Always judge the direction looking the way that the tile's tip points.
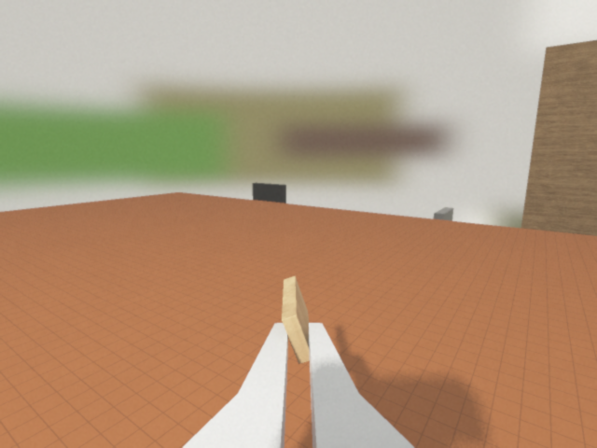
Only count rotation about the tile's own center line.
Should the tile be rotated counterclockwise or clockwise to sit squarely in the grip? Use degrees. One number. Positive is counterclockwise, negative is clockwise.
-19
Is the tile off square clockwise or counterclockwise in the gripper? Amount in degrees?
19° counterclockwise
